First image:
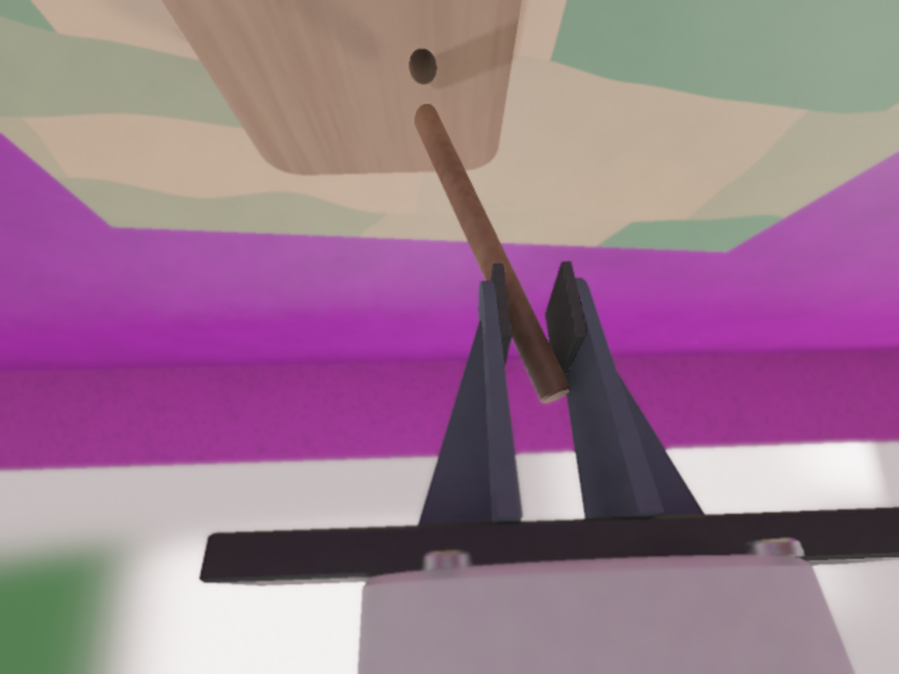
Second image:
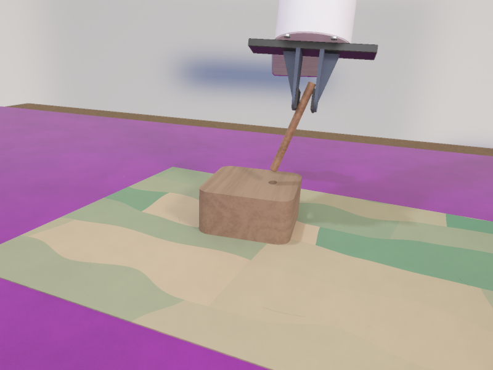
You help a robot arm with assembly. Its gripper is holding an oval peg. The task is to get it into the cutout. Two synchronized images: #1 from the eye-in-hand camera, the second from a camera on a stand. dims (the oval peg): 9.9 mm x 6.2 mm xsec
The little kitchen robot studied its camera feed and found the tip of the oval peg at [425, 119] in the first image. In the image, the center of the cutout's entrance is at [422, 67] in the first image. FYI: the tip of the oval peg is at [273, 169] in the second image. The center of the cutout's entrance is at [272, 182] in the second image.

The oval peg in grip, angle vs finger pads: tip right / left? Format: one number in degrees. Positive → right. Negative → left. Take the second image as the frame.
-19
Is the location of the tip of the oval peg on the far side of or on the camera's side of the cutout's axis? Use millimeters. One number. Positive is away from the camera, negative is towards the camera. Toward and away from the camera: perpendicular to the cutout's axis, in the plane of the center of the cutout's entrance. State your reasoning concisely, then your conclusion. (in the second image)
The second image: tip at [273, 169], cutout at [272, 182]
The first image: tip at [425, 119], cutout at [422, 67]
Let g be the gap along the axis, d the offset away from the second image's camera, and s the offset to the right in the second image
s ≈ -0.2 mm
In the second image it looks 10.1 mm out along the axis: 0.95 g + 0.31 d = 10.1
In the first image it looks 10.9 mm out along the axis: 0.7 g - 0.7 d - 0.14 s = 10.9
Solving: g = 11.8 mm, d = -3.7 mm
Answer: -3.7
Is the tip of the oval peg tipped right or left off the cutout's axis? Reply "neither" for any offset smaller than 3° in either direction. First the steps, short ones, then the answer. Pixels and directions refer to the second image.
Tip at [273, 169]
50 mm back along its center line: [299, 112]
If it were straight, that would be at [277, 108]
The difference has a component of 21.7 px right
At about 1.29 px/mm, that's 21.7 / 1.29 = 16.8 mm
Its back end leans asin(16.8 / 50) = 20° that way, so its tip points left
Answer: left
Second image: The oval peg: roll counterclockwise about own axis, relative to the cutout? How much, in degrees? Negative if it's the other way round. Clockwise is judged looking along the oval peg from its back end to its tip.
5
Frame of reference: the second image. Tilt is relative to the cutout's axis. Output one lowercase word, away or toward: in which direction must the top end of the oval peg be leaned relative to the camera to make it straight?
toward
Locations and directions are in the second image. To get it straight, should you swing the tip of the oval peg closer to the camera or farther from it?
farther
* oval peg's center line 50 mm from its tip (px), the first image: [505, 289]
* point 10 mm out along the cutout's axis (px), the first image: [423, 101]
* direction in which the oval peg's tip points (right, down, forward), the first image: [-0.35, -0.88, 0.33]
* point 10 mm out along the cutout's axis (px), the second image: [273, 170]
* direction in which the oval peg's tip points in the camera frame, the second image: [-0.38, 0.88, 0.28]
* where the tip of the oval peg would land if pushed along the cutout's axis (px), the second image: [272, 183]
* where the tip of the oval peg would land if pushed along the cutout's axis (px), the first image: [425, 79]
